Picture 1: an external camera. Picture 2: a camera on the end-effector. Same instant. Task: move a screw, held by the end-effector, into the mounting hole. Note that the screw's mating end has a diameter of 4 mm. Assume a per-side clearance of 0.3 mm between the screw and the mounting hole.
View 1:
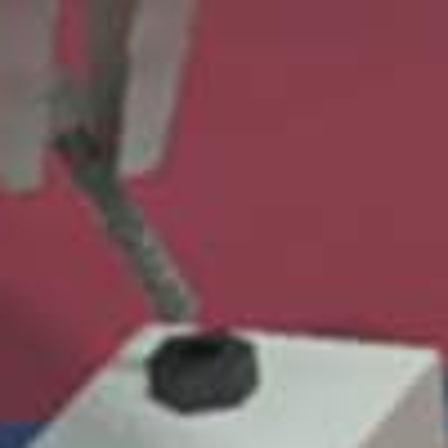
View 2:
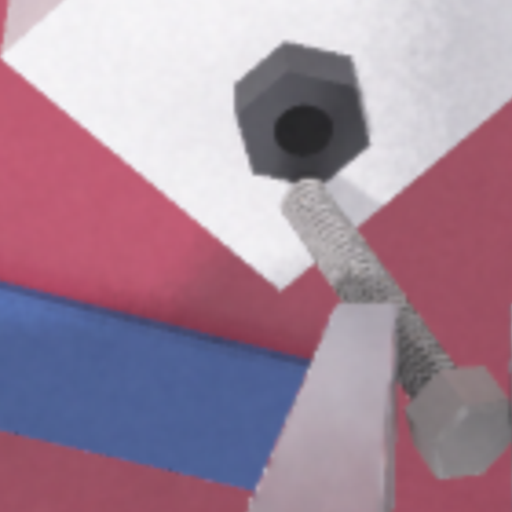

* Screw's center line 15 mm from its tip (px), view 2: (389,321)
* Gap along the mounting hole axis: 2 mm
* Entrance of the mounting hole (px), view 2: (303,130)
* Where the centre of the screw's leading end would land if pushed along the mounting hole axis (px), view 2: (301,184)
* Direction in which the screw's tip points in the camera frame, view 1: [0.38, 0.74, 0.56]
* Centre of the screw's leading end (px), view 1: (179,315)
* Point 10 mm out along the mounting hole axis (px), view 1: (189,257)
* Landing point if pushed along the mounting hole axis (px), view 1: (181,332)
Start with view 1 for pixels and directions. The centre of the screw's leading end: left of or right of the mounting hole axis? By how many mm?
2 mm left
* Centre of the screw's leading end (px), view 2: (302,198)
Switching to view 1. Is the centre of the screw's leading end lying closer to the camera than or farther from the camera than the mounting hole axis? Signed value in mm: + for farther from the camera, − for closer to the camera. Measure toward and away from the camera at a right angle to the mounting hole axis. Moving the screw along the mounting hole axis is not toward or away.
5
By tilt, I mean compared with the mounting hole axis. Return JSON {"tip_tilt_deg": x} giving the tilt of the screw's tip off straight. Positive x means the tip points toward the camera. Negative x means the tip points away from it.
{"tip_tilt_deg": -3}
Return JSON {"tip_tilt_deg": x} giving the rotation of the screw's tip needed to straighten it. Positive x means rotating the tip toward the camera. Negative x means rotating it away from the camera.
{"tip_tilt_deg": 3}
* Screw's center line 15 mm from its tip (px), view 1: (105,195)
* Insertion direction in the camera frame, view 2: [-0.11, -0.37, 0.92]
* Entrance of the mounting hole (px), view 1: (200,350)
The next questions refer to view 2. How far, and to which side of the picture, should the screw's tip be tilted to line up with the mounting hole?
21° to the right
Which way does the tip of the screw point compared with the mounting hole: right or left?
Left
